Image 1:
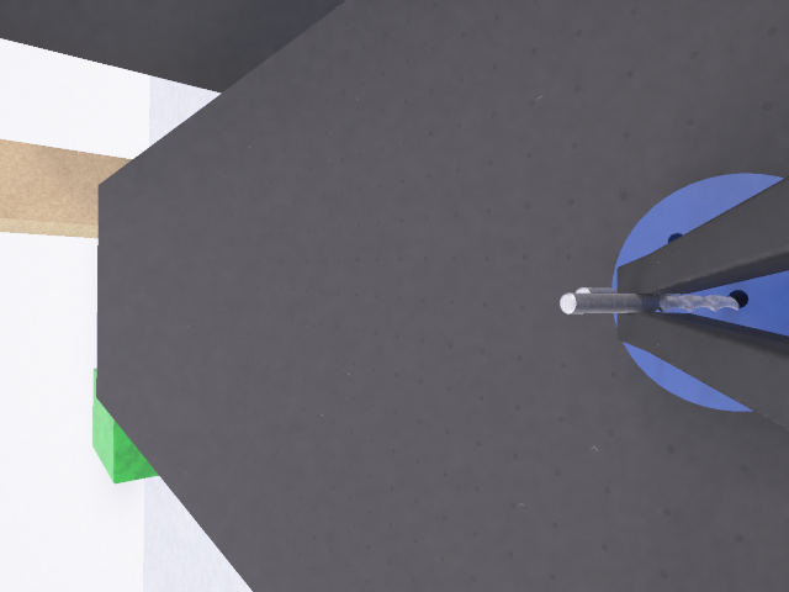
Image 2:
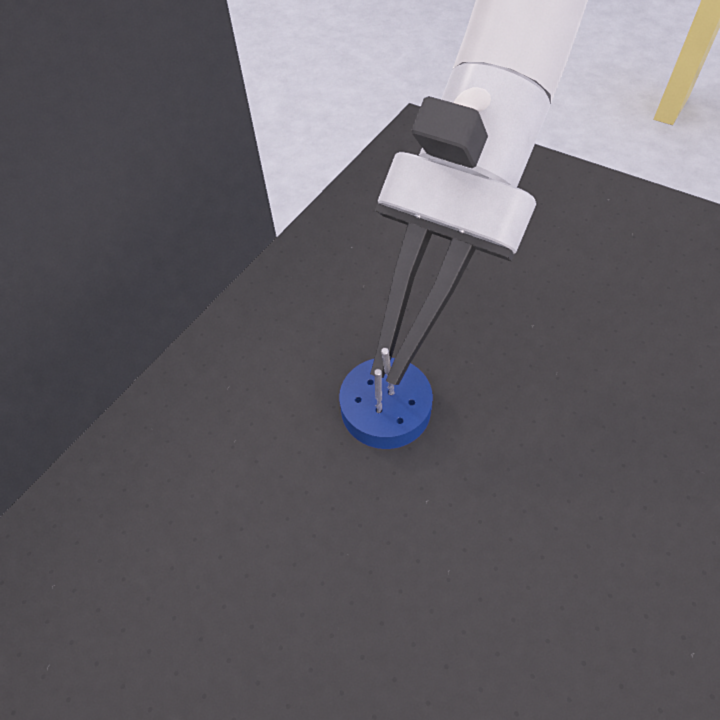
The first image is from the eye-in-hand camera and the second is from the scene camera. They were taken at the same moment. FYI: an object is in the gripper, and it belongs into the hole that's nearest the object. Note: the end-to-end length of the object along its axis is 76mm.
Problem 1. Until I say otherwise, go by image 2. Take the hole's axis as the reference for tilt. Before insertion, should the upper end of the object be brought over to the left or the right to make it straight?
right

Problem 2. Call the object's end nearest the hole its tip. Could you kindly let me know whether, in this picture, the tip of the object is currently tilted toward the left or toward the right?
The tip is tilted toward the right.

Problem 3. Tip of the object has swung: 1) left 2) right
2

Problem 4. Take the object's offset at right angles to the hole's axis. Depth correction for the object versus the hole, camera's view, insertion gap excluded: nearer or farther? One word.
farther

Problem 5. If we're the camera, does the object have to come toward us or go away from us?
away from us

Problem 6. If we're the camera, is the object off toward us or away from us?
toward us

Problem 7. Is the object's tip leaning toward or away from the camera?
It's leaning away from the camera.

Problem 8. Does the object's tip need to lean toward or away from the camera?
It needs to lean toward the camera.

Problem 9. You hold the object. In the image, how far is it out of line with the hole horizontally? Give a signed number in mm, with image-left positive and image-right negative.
-1 mm

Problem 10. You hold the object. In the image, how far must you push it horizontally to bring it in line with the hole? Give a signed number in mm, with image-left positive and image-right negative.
+1 mm
